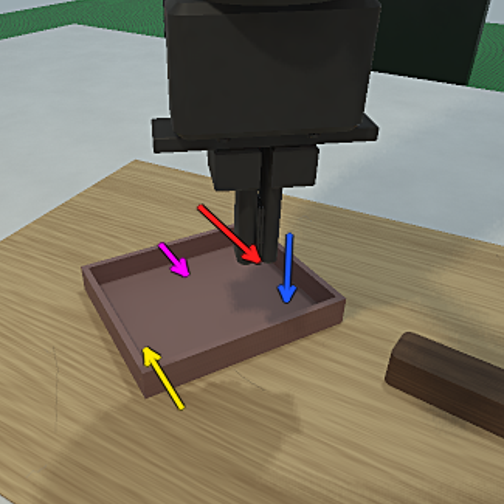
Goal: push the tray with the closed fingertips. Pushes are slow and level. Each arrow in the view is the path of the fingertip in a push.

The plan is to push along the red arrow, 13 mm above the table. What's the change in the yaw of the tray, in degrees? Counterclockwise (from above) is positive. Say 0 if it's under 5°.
-25
